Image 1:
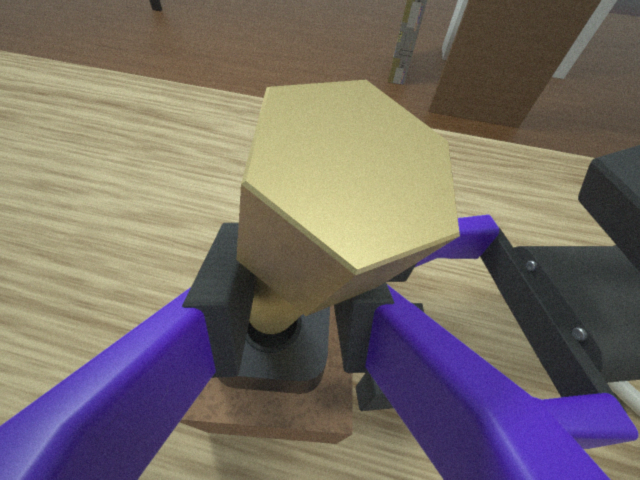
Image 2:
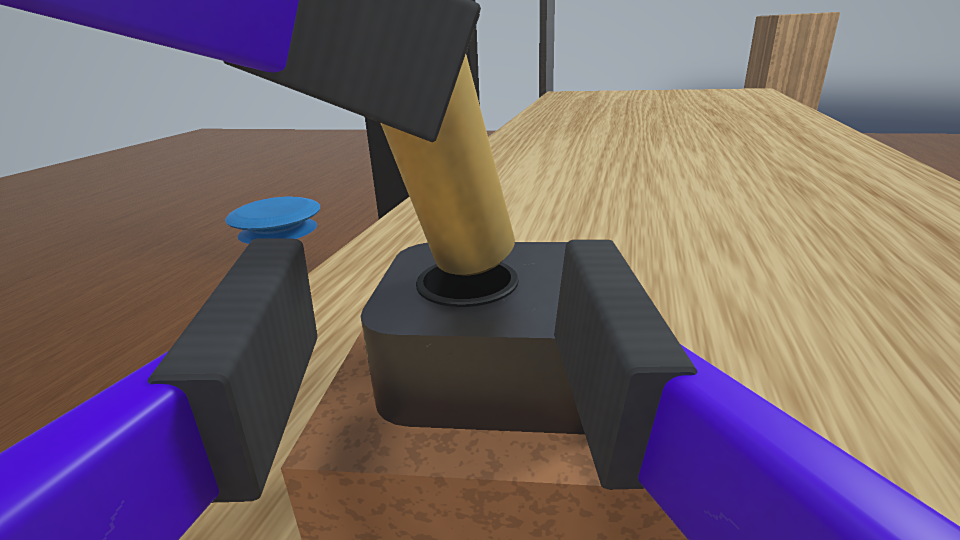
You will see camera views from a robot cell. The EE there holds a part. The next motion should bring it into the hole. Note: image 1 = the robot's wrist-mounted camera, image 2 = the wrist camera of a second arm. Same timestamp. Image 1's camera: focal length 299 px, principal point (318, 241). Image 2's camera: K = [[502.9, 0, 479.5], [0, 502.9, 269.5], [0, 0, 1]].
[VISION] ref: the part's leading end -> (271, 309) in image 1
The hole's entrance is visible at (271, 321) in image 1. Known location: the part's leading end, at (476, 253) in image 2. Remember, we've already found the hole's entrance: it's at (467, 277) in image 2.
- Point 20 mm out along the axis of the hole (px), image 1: (268, 302)
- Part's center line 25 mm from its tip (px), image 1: (279, 296)
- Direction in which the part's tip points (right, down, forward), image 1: [-0.26, 0.40, 0.88]
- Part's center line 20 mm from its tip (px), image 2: (454, 187)
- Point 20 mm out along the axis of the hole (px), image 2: (462, 205)
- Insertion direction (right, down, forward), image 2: [0.04, 0.90, 0.43]
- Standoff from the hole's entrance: 7 mm
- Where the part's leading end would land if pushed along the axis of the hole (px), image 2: (477, 277)
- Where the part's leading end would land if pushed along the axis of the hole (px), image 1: (272, 316)
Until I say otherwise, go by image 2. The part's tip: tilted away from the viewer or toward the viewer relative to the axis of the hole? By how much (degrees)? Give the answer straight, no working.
11° away
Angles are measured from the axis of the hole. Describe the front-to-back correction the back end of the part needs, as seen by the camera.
Leaning away from the camera
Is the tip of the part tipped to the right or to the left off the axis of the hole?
Right
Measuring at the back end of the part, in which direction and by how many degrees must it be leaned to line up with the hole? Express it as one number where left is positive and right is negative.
-13°
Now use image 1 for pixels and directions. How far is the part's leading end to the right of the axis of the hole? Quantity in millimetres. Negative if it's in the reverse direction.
1
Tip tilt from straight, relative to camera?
15° away from the camera.
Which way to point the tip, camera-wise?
Toward the camera.
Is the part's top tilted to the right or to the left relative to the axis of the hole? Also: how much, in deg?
9° right
